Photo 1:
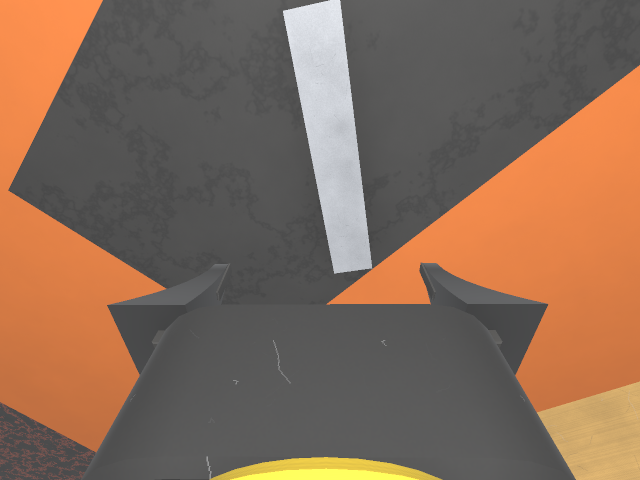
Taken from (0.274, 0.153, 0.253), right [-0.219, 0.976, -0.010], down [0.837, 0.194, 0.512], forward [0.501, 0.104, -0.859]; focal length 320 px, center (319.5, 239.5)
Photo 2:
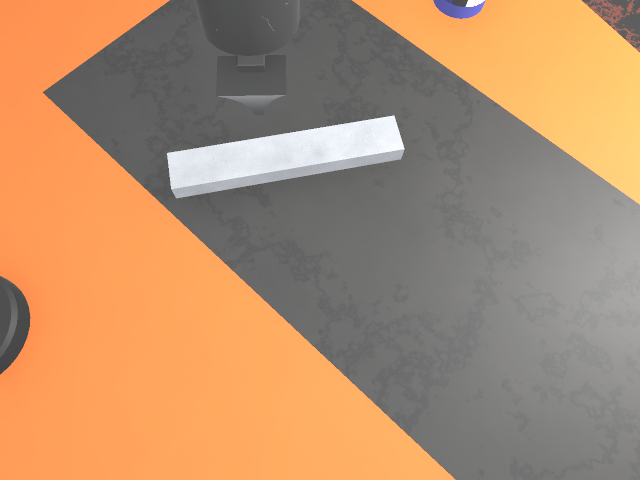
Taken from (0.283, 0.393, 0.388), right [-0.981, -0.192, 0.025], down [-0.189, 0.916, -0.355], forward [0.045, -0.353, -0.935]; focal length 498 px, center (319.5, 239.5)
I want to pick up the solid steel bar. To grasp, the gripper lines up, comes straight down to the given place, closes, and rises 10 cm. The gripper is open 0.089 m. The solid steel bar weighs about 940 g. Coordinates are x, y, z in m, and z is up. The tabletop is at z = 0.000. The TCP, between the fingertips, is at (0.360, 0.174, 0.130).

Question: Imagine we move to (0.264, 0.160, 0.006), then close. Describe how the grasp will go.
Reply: It swings in the fingers, since they grip too far from its center of mass.
